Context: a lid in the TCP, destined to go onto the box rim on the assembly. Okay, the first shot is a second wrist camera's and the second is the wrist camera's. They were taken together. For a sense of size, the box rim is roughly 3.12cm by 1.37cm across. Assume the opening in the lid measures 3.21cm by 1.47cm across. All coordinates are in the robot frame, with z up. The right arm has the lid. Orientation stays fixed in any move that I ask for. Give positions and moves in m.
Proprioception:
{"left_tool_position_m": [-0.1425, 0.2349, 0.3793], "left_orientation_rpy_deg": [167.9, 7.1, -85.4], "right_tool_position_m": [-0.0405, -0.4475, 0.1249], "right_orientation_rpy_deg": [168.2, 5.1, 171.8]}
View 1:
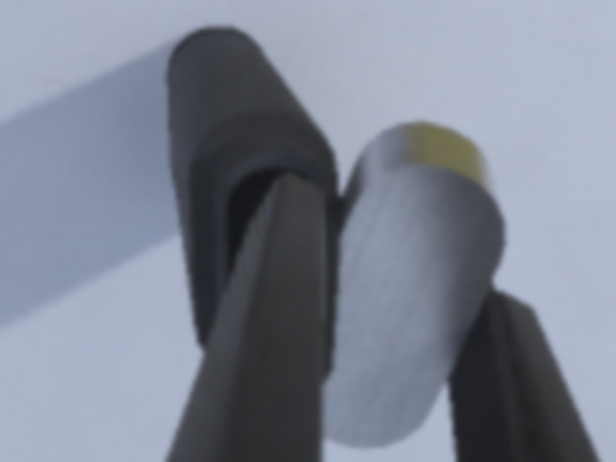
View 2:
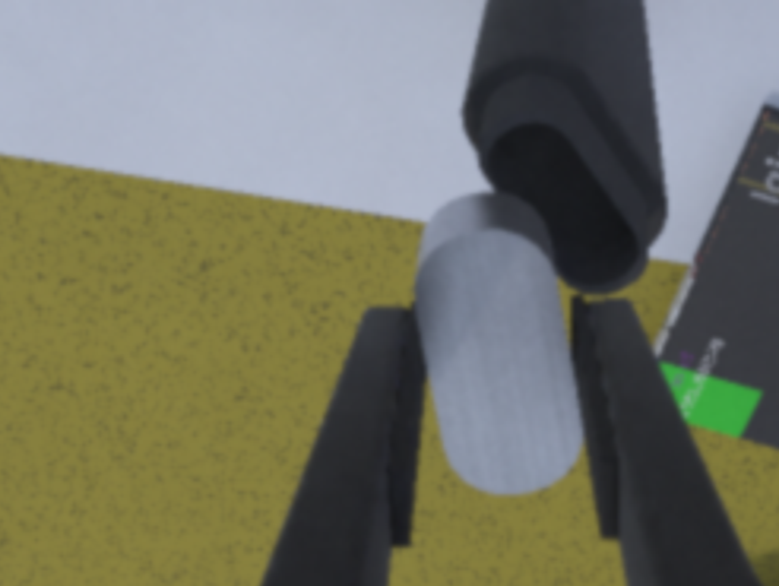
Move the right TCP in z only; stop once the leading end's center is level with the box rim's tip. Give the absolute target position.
[-0.0405, -0.4475, 0.1147]

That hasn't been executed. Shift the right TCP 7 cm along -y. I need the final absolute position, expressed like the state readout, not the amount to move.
[-0.0405, -0.5175, 0.1249]
